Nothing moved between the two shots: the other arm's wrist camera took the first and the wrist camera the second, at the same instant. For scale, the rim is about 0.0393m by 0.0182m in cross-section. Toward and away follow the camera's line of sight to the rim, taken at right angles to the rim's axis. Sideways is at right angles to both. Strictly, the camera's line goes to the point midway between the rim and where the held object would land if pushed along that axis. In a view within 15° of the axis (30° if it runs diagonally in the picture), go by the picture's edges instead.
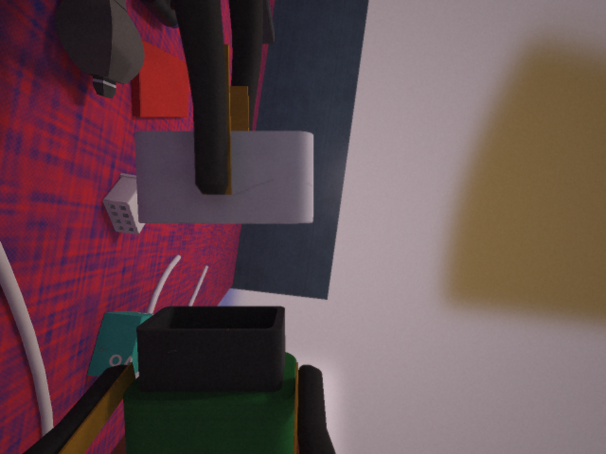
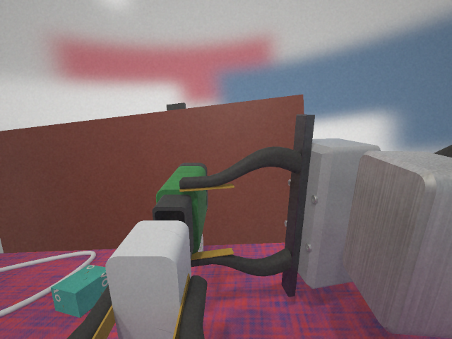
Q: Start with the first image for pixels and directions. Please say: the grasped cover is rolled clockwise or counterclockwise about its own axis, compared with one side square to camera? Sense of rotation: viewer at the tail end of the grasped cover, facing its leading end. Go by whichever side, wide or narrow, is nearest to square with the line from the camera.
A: Clockwise
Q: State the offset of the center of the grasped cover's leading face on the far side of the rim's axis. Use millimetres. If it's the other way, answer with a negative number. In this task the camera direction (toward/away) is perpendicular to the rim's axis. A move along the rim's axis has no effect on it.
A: -6.7
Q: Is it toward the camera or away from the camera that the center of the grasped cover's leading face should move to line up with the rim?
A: Away
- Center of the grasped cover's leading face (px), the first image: (233, 220)
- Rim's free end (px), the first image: (217, 316)
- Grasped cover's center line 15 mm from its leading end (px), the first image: (232, 164)
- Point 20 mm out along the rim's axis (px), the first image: (215, 249)
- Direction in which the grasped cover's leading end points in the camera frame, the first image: [0.00, 1.00, 0.08]
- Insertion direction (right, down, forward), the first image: [0.00, 1.00, 0.08]
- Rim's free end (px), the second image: (171, 239)
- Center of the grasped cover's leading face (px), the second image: (165, 266)
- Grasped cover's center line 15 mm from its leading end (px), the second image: (153, 297)
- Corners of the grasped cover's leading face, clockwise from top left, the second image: (133, 220), (188, 220), (193, 306), (145, 306)
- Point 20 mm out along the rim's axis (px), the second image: (160, 264)
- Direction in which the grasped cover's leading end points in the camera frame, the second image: [0.00, -0.27, 0.96]
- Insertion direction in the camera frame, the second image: [0.00, -0.27, 0.96]
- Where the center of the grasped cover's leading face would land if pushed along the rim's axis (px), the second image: (180, 228)
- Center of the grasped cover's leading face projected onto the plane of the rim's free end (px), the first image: (235, 324)
